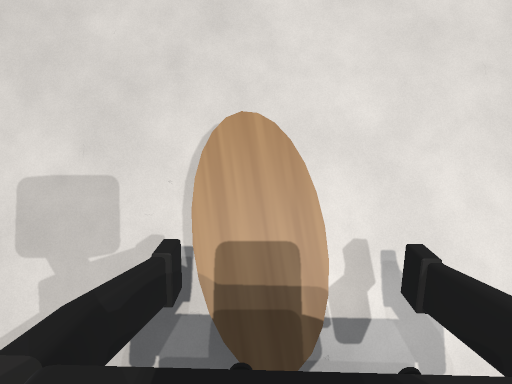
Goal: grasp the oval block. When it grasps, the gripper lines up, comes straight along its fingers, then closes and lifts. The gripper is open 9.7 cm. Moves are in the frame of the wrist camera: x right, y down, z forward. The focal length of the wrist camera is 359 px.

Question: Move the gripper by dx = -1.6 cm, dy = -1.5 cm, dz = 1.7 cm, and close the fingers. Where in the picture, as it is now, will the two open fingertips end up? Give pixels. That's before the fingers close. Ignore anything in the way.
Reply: [156, 226] and [355, 230]

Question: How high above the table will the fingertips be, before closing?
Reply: 1.9 cm

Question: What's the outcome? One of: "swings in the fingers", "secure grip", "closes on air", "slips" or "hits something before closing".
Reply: secure grip

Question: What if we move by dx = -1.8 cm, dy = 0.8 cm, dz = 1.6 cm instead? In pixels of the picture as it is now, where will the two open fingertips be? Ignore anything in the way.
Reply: [150, 274] and [351, 278]

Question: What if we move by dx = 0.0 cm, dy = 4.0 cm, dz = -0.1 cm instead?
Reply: [181, 355] and [404, 360]

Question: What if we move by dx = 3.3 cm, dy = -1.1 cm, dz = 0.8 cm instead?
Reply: [256, 237] and [468, 241]

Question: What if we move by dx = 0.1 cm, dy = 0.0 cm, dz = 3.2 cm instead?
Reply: [195, 251] and [379, 255]

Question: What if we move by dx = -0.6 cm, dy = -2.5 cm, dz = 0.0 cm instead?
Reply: [169, 208] and [390, 212]

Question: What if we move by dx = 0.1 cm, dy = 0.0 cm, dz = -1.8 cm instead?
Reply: [176, 273] and [425, 278]
